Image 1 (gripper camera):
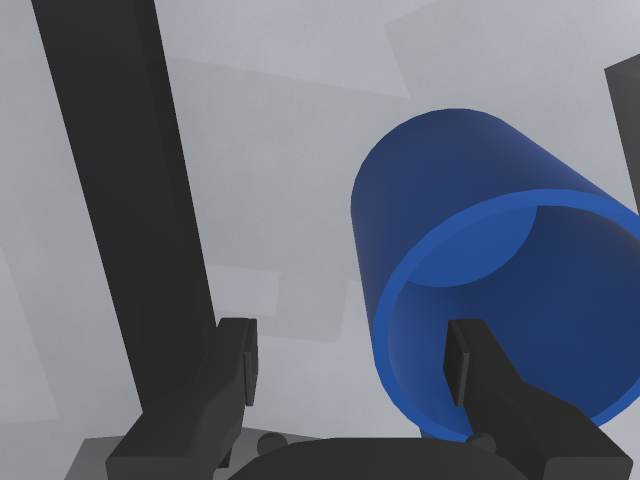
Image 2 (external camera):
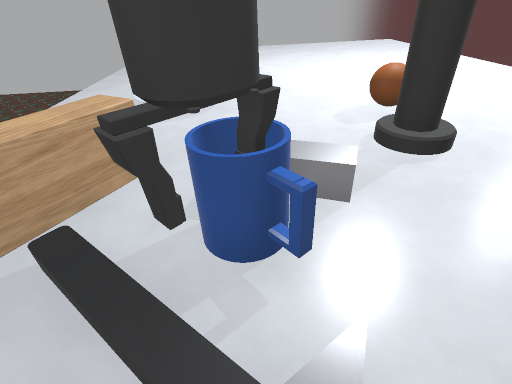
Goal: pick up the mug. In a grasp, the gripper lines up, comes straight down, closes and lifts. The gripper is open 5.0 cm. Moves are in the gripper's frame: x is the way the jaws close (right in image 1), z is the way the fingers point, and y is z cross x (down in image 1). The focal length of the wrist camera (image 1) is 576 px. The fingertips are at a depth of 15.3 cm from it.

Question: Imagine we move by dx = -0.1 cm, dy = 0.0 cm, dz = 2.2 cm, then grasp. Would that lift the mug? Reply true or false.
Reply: true
